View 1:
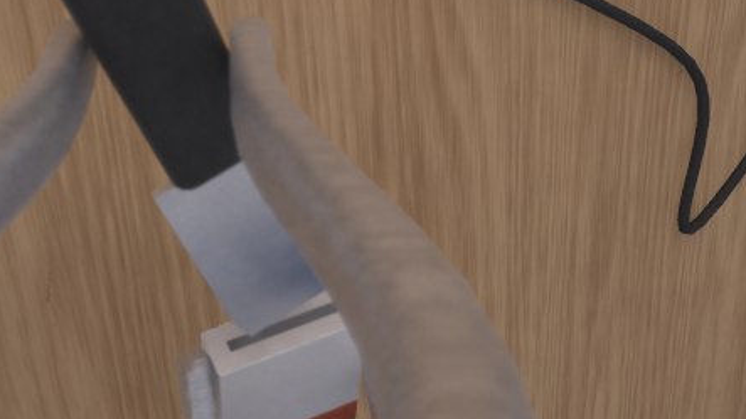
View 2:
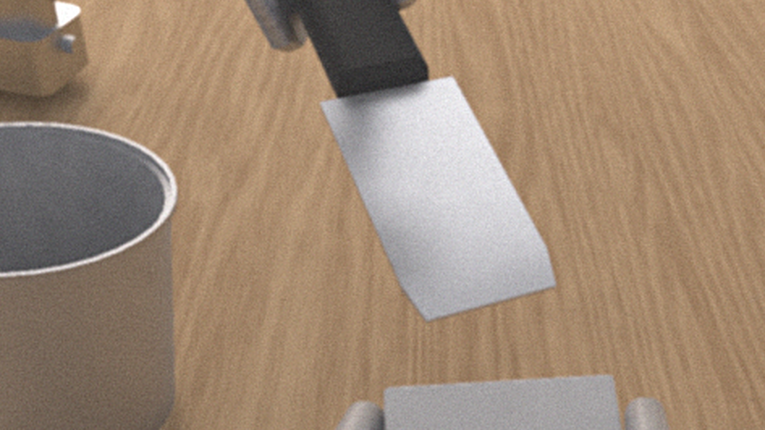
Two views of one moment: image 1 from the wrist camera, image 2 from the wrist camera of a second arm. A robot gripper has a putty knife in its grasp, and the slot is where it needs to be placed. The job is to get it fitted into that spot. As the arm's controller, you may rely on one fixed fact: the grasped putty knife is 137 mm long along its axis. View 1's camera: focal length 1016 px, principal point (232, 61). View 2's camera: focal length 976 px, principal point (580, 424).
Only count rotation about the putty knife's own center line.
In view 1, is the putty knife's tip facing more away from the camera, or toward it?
away
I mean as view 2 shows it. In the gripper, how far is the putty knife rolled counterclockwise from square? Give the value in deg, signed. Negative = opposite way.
-26
